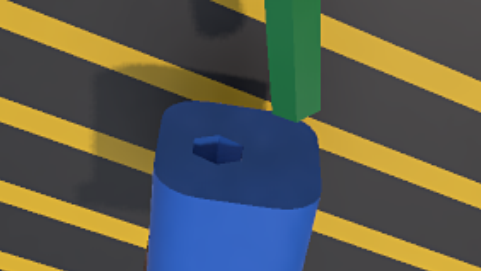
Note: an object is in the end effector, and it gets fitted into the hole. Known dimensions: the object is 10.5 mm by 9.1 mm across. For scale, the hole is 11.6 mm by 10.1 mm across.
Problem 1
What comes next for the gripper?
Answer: Swing the object's back end 11° right and 18° to the far side, pivoting on its tip. Move the object 14 mm left and 2 mm to the far side. Then guide it straight in.
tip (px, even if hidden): [296, 103]
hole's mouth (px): [217, 149]
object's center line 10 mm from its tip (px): [294, 58]
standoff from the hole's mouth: 13 mm
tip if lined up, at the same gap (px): [226, 86]
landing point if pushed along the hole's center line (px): [283, 165]
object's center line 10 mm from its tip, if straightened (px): [306, 50]
